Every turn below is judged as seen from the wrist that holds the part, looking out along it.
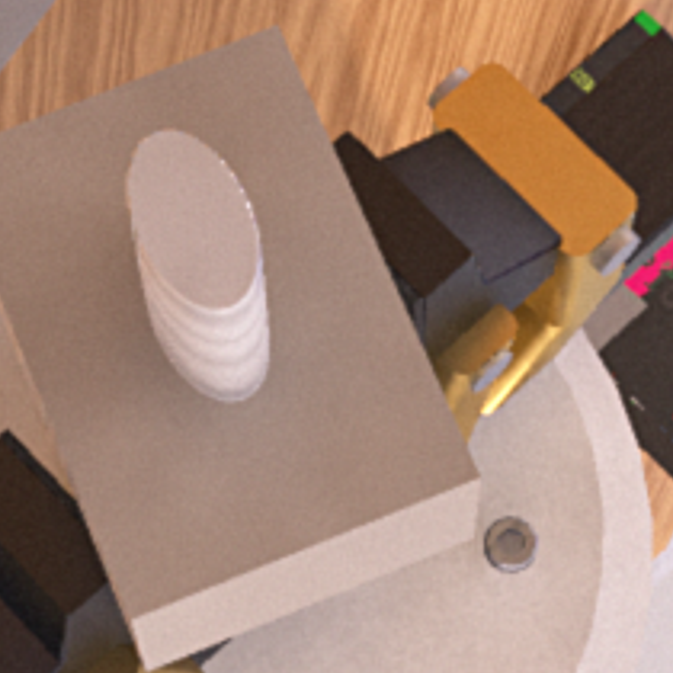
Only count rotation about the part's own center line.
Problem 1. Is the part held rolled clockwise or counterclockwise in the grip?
counterclockwise

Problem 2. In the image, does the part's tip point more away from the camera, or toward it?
toward
